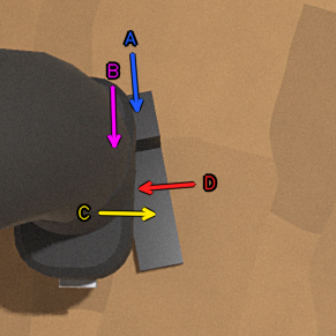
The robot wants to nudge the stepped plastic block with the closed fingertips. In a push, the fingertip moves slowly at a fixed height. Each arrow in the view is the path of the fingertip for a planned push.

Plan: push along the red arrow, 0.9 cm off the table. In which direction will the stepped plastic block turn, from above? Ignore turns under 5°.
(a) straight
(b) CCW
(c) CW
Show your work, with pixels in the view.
The push goes from (193, 184) to (141, 188).
In the view, it goes mostly left.
The center of mass is at (142, 163).
The push's line passes below the center of mass.
Pushing left, below the center of mass, turns it clockwise.
Answer: c
